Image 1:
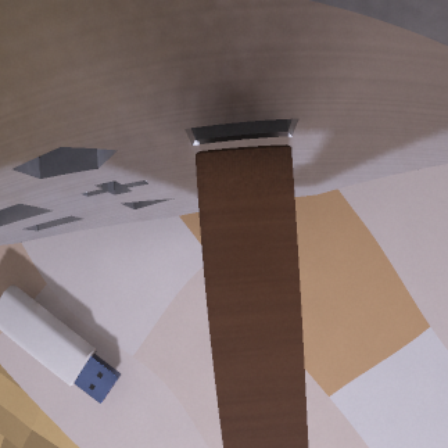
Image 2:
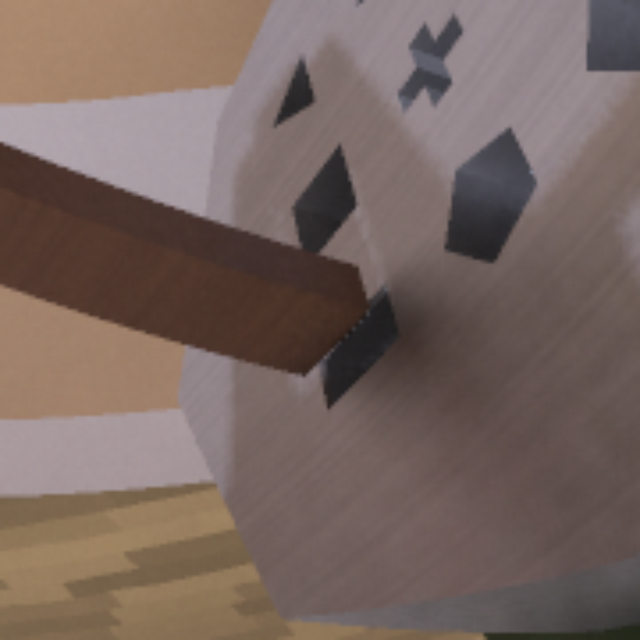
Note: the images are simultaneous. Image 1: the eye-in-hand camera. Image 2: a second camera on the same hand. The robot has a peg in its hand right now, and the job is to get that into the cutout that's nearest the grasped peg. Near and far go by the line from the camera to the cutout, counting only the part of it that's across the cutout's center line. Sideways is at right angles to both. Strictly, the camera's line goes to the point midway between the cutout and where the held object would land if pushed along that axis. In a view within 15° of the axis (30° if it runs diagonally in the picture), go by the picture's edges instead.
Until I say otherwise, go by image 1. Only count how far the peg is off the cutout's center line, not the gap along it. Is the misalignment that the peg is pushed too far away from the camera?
Yes
